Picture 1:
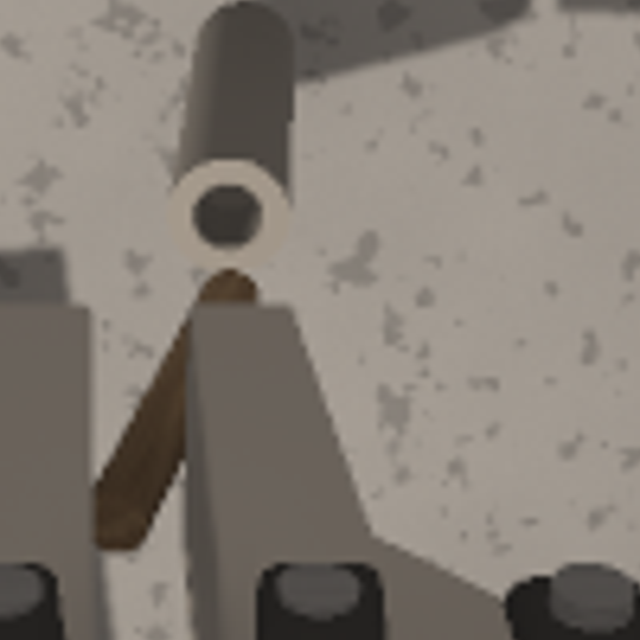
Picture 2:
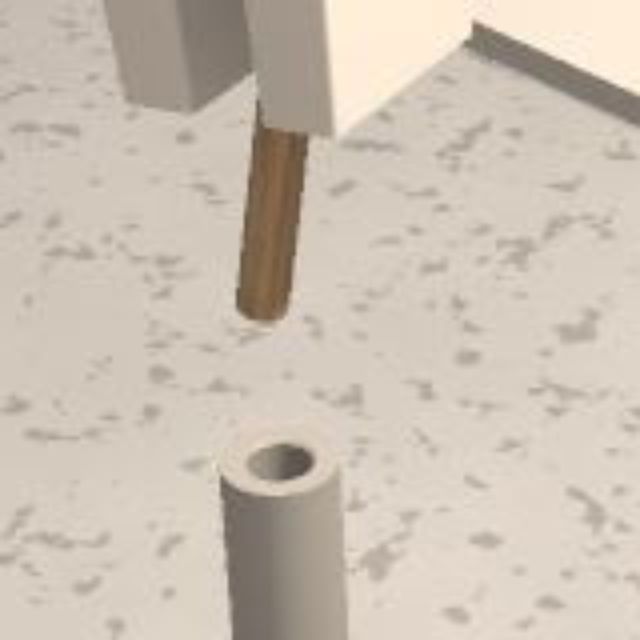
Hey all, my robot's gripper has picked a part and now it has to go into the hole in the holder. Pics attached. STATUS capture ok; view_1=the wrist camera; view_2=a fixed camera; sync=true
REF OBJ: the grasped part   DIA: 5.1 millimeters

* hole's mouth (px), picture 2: [279, 460]
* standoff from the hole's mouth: 17.4 mm
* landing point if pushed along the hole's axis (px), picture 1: [237, 217]
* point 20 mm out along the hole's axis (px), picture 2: [267, 285]
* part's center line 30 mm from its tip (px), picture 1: [146, 459]
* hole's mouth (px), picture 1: [228, 217]
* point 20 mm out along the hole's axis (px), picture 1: [220, 307]
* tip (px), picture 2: [262, 306]
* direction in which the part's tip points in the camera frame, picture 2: [-0.08, 0.76, 0.65]
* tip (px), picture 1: [230, 295]
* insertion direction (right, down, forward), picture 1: [0.08, -0.50, 0.86]
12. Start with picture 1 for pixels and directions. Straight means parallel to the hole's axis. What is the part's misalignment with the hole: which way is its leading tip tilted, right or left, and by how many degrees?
Right, 10 degrees
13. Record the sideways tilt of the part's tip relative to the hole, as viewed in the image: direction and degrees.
Right, 10°
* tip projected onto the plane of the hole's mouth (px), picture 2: [272, 458]
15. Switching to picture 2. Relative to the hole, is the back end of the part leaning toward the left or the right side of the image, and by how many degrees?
Toward the right side, 8 degrees
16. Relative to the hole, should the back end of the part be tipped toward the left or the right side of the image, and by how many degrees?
Toward the left side, 8 degrees
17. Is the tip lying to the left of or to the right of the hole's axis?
left
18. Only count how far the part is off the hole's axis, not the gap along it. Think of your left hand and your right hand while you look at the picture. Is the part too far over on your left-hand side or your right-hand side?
It's too far over on the left-hand side.
